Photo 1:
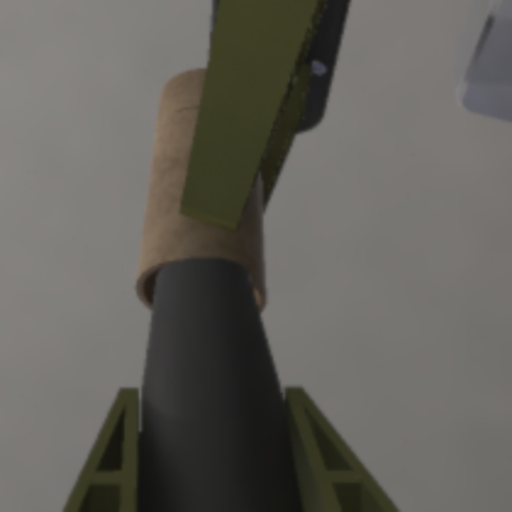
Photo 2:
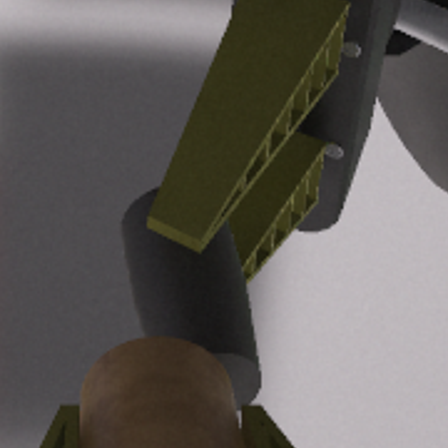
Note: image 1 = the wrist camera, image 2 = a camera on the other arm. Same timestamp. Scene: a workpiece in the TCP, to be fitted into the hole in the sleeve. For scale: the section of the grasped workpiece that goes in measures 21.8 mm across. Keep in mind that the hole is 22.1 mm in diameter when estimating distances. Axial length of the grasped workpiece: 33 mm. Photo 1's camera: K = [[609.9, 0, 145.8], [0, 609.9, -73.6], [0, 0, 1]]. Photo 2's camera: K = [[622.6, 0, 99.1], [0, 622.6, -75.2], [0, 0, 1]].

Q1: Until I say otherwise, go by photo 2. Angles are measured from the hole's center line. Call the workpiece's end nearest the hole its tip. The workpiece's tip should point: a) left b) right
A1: a

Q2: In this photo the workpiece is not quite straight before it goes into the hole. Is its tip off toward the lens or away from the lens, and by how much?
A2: Away from the lens, 7°

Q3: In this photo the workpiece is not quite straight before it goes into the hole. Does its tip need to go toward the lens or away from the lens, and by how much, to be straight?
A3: Toward the lens, 7°
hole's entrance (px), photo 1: (200, 295)
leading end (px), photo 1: (202, 278)
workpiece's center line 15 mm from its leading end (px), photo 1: (210, 379)
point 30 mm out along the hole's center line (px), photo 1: (191, 508)
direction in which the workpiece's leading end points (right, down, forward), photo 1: [0.00, -0.61, 0.79]
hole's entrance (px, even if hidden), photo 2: (156, 398)
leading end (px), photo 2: (213, 388)
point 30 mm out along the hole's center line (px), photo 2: (143, 258)
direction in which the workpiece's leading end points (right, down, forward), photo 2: [0.08, 0.35, -0.93]
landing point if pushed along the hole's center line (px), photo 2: (214, 397)
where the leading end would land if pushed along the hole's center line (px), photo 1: (203, 268)

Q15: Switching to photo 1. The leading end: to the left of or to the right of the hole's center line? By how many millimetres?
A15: 0 mm
